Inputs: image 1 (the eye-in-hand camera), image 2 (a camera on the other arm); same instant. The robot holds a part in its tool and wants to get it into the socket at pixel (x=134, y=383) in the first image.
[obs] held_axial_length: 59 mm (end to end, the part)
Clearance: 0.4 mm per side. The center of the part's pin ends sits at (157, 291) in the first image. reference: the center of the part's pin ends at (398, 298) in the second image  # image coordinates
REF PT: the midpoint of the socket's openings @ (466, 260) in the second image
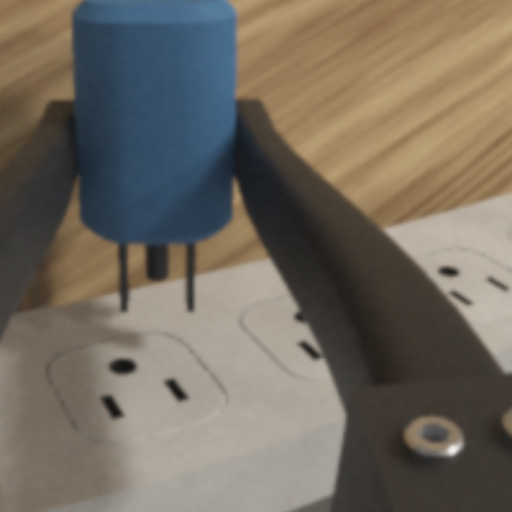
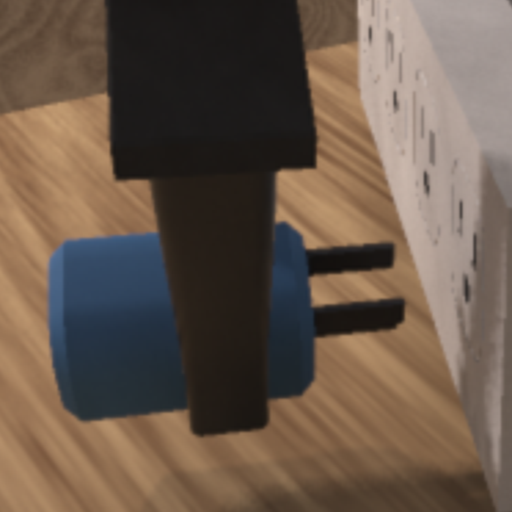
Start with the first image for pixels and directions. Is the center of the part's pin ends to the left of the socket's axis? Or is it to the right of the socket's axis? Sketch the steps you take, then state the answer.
Tip at (157, 291), socket at (134, 383)
Gap along the axis ≈ 10.7 mm
Pushed straight in, it lands at (157, 335)
Its miss has a component of 24.3 px right
Scale that way ≈ 5.07 px/mm
Offset = 24.3 / 5.07 = 4.8 mm
So: Right

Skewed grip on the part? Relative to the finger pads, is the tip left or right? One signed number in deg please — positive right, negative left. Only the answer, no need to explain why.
0

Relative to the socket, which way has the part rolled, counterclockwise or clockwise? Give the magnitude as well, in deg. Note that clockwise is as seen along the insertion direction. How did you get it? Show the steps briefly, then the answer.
Across its tip, its midline runs from (121, 292) to (192, 291)
Matched to the socket, that would run from (124, 299) to (189, 284)
So it's rolled about 23° clockwise
So: 23° clockwise

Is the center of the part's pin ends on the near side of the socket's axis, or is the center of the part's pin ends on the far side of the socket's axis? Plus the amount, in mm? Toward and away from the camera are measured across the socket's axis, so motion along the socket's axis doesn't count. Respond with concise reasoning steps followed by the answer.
The first image: tip at (157, 291), socket at (134, 383)
The second image: tip at (398, 298), socket at (466, 260)
Let g be the gap along the axis, d the offset away from the first image's camera, and s the offset to the right in the first image
s ≈ 4.8 mm
In the first image it looks 18.3 mm out along the axis: 0.79 g + 0.61 d - 0.01 s = 18.3
In the second image it looks 13.3 mm out along the axis: 0.98 g + 0.14 d + 0.11 s = 13.3
Solving: g = 10.7 mm, d = 16.2 mm
So: 16.2 mm to the far side
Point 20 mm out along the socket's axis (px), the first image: (131, 293)
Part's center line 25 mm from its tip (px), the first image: (155, 176)
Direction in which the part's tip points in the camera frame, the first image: [0.01, 0.96, 0.28]
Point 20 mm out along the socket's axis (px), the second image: (353, 269)
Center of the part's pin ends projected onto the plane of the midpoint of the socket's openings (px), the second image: (454, 293)

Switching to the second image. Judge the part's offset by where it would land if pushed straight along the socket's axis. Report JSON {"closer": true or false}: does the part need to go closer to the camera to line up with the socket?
{"closer": true}

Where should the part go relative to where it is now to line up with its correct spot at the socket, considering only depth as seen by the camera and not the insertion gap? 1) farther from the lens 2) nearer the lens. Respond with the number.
2
